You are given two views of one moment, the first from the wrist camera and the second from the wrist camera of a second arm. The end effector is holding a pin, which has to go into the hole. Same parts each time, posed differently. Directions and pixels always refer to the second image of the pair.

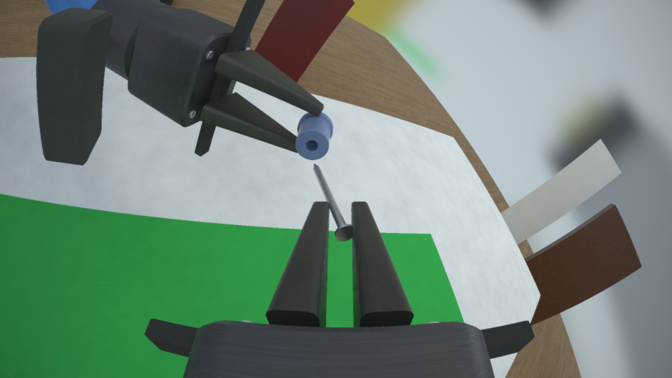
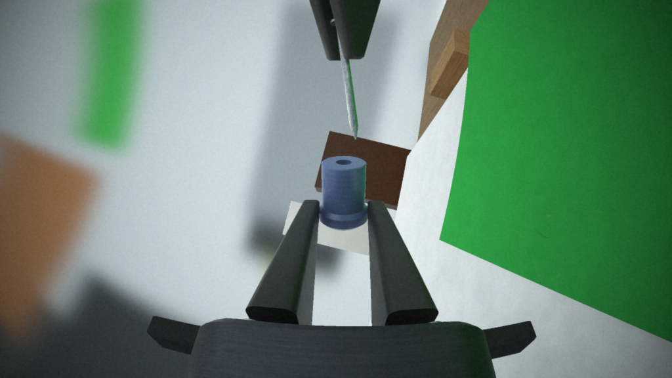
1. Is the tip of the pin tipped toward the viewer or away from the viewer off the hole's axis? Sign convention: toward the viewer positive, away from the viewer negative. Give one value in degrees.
15
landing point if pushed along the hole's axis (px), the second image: x=355, y=158
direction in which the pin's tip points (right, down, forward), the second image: [0.13, 0.98, 0.14]
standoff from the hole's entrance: 7.6 mm

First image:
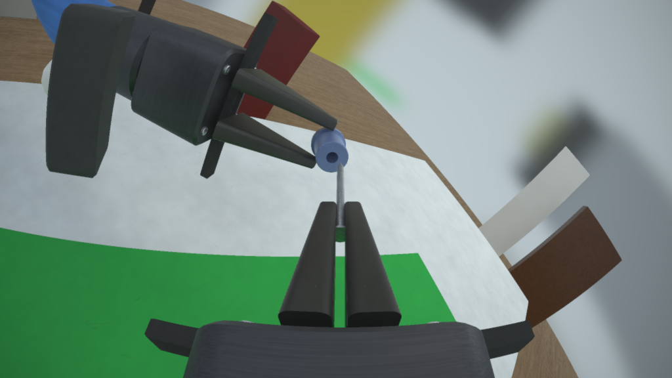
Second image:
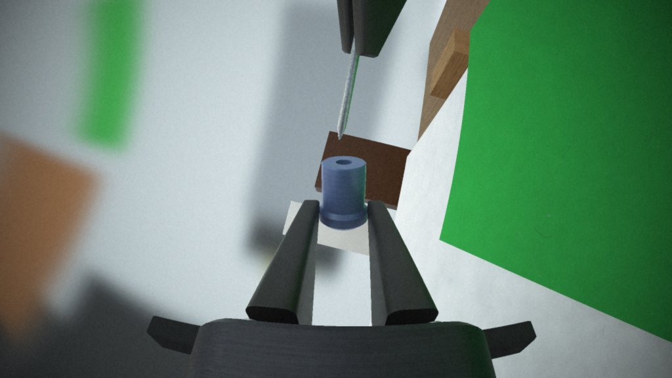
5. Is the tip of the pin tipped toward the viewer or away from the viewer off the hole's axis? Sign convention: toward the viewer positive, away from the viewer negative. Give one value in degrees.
-4
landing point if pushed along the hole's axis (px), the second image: x=339, y=159
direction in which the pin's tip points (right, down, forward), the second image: [-0.17, 0.88, 0.45]
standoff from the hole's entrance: 7.8 mm
